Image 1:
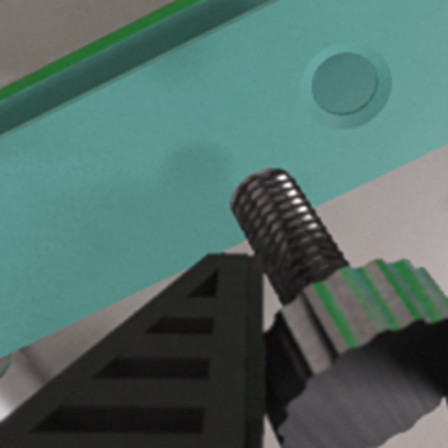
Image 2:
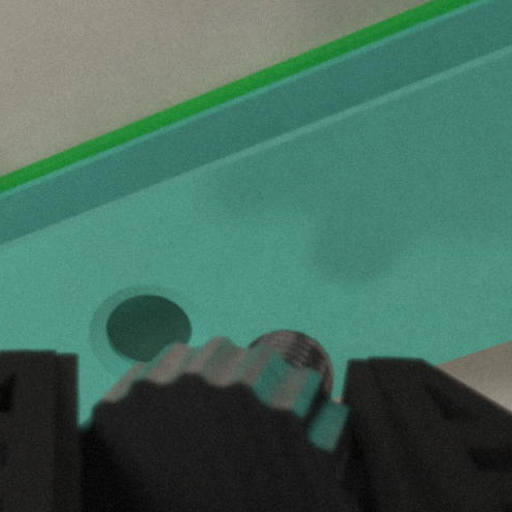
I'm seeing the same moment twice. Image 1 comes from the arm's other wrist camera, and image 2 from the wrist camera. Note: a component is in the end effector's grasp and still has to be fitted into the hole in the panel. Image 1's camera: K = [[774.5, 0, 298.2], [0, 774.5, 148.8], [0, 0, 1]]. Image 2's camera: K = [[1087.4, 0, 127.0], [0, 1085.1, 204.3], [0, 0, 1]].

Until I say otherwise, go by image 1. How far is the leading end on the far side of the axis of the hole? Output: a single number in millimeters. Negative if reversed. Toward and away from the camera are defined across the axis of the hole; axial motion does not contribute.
2
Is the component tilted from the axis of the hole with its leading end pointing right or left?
left
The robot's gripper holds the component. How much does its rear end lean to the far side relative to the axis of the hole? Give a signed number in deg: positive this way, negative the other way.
18
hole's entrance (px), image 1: (346, 87)
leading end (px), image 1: (262, 193)
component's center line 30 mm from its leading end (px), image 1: (364, 367)
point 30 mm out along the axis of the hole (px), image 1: (396, 180)
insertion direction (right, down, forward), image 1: [-0.15, -0.45, 0.88]
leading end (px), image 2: (288, 373)
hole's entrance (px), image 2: (148, 336)
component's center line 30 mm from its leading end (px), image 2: (214, 502)
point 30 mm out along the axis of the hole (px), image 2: (135, 503)
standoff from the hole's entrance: 18 mm
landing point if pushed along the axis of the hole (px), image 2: (277, 286)
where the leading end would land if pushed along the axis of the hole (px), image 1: (249, 137)
